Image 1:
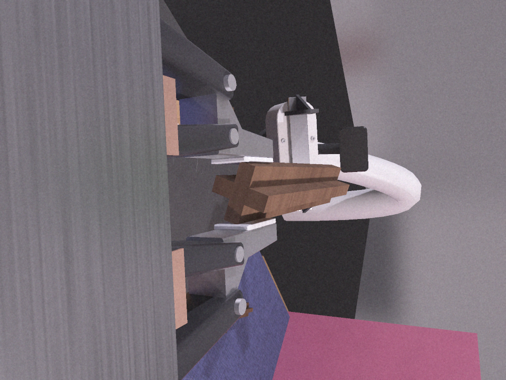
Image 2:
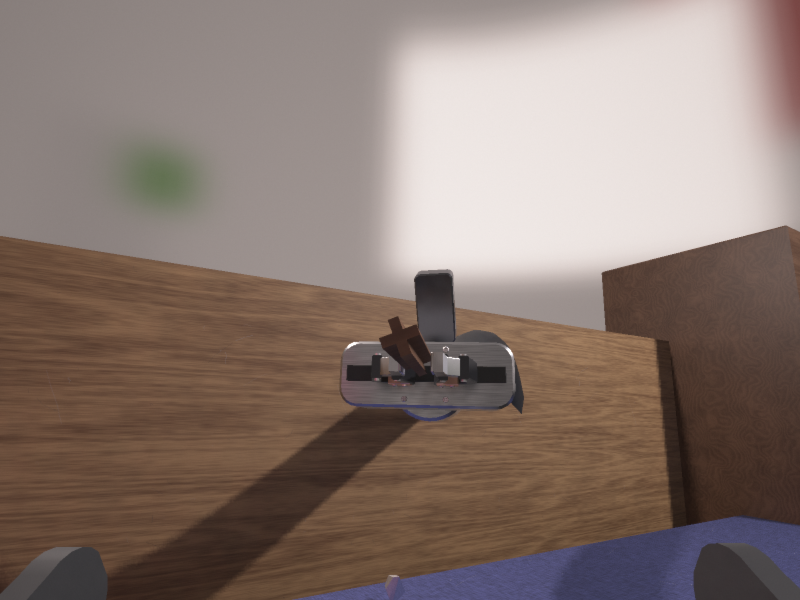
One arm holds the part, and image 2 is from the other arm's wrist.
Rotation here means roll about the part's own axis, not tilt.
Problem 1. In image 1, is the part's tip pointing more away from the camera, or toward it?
Away
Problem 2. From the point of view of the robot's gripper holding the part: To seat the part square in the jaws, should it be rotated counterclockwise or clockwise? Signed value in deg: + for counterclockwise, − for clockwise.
21
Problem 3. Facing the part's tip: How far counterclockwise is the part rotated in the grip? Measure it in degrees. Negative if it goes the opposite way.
21
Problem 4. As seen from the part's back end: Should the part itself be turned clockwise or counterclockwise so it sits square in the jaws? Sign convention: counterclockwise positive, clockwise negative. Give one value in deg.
21
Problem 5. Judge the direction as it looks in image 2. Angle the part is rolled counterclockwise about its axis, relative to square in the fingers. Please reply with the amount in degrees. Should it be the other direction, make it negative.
21
